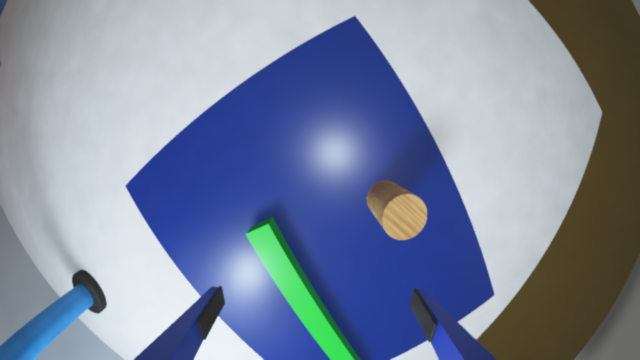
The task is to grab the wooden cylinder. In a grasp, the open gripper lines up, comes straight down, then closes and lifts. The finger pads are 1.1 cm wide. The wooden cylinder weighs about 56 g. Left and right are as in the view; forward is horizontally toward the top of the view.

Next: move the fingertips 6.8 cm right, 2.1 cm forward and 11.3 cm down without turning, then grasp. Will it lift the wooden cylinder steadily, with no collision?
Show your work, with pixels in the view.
Open fingertips: [338, 204] and [438, 203]
Their height above the table: 4.7 cm
Way in: clear.
The fingers overlap it by 2.4 cm from their tips.
Width at the pads: 4.1 cm
Once gripped, the pads press on it about 5° from head-on.
Weight: about 56 g
Center of mass: [393, 206], 0.6 cm horizontally from the middle of where it's gripped
The pads can hold that.
Answer: Yes.
